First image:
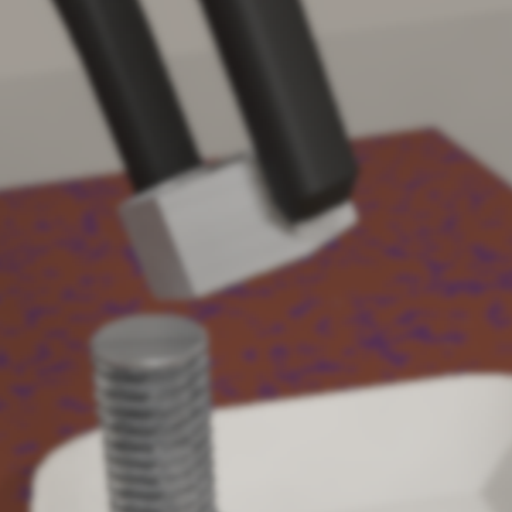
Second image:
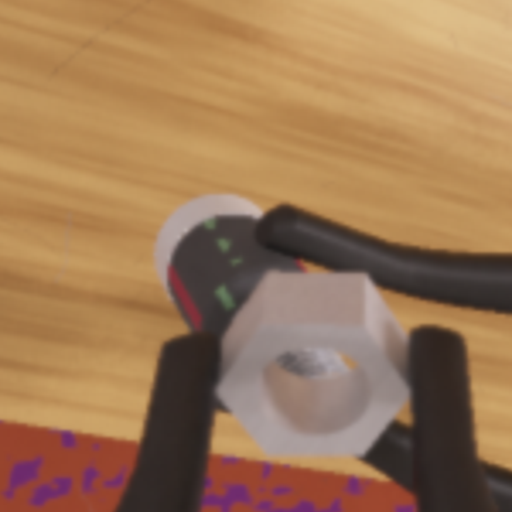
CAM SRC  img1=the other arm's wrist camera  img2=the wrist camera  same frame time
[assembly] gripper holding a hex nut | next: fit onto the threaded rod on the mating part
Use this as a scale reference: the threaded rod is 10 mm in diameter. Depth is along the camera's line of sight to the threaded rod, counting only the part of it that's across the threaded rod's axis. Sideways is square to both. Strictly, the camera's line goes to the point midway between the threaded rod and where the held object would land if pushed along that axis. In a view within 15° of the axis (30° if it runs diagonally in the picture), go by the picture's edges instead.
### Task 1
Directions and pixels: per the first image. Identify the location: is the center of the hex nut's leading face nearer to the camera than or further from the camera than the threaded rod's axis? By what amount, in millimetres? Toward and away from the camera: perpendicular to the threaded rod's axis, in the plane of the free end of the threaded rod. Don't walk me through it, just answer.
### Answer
Further, 6.5 mm

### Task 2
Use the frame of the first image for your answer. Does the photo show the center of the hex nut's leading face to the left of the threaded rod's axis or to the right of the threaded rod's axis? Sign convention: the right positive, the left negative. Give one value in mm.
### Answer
9.3

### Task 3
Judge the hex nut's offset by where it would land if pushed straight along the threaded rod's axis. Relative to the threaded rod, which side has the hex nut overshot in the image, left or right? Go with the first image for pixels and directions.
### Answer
Right

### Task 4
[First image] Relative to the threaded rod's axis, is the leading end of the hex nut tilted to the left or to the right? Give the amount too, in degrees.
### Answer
Right, 19 degrees

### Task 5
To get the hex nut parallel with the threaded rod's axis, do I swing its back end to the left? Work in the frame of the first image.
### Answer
No

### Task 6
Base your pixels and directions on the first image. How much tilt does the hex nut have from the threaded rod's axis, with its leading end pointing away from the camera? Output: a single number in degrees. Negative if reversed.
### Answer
-14

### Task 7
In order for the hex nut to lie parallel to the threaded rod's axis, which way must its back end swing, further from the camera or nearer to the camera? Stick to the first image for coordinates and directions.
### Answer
Nearer
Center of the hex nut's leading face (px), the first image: (255, 261)
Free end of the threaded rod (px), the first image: (148, 337)
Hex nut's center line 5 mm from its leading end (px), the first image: (233, 205)
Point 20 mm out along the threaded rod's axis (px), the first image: (127, 86)
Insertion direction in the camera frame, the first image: [0.04, 0.83, 0.55]
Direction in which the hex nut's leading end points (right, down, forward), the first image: [0.36, 0.87, 0.32]
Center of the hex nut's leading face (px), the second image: (316, 337)
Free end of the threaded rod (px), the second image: (324, 414)
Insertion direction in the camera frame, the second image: [-0.38, -0.39, 0.84]
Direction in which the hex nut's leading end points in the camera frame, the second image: [-0.03, -0.58, 0.81]
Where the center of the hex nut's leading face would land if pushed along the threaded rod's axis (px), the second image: (306, 322)
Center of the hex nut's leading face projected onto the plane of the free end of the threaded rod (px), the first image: (256, 300)

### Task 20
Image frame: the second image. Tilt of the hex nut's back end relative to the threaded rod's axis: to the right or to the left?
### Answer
Left

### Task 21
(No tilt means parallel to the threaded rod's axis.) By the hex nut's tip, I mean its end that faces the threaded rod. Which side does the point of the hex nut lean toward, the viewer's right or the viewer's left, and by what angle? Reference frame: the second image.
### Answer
The viewer's right, 23°
